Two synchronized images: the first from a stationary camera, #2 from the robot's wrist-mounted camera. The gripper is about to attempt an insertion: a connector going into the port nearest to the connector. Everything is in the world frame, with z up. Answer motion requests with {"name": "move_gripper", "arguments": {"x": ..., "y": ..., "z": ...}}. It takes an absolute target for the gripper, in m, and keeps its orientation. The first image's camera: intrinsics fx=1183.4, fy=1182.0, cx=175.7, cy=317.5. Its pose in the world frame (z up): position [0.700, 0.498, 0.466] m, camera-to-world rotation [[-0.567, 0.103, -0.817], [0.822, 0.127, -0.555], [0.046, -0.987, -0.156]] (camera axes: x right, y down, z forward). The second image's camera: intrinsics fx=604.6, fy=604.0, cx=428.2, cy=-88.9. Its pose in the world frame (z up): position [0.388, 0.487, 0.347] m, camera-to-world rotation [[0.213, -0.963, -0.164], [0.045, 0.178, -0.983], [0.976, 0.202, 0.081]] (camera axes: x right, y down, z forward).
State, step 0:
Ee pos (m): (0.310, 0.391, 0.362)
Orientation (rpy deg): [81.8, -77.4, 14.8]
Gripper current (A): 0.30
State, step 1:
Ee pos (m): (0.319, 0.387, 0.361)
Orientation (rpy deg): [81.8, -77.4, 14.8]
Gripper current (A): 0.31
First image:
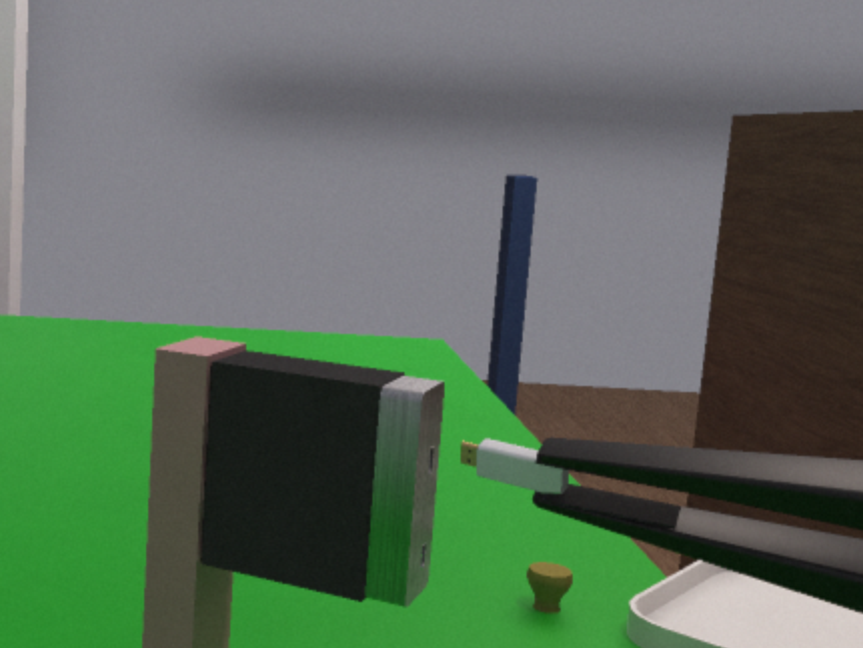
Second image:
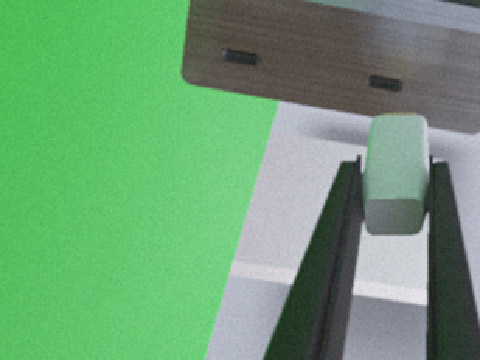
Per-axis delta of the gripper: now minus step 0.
(0.009, -0.004, -0.001)

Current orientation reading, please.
[81.8, -77.4, 14.8]

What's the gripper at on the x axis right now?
0.319 m

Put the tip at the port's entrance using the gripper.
{"name": "move_gripper", "arguments": {"x": 0.322, "y": 0.377, "z": 0.357}}

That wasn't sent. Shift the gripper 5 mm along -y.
{"name": "move_gripper", "arguments": {"x": 0.319, "y": 0.382, "z": 0.361}}
